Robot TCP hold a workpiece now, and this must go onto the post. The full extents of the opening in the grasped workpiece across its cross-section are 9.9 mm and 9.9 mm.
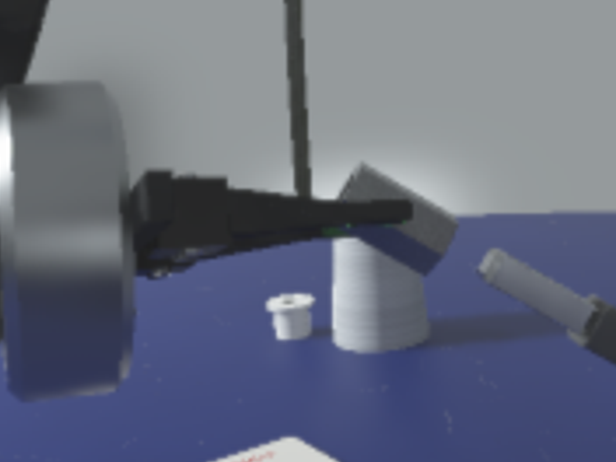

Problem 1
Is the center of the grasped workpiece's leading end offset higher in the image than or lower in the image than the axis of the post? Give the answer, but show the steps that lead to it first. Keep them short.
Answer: Leading end at [441, 246], post at [486, 262]
Gap along the axis ≈ 13.5 mm
Pushed straight on, it lands at [482, 269]
Its miss has a component of 8.2 px down in the image
Scale that way ≈ 3.7 px/mm
Offset = 8.2 / 3.7 = 2.2 mm
Final answer: lower

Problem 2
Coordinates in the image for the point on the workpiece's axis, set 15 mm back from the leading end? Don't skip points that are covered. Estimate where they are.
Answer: [392, 218]

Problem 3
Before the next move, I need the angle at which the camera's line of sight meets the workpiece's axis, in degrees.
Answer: 77

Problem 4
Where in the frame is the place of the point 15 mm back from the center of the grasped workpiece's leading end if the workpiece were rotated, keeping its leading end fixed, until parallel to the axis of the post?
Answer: [393, 220]
